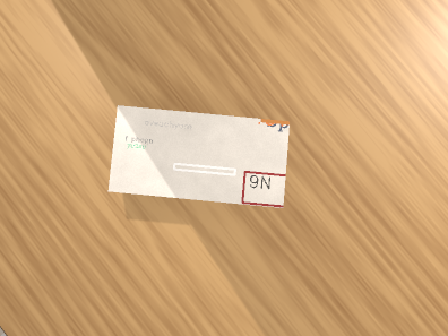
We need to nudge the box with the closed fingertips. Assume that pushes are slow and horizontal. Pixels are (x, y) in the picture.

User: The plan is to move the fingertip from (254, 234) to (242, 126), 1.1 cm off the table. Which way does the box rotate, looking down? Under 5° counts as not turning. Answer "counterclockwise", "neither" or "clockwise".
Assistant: counterclockwise
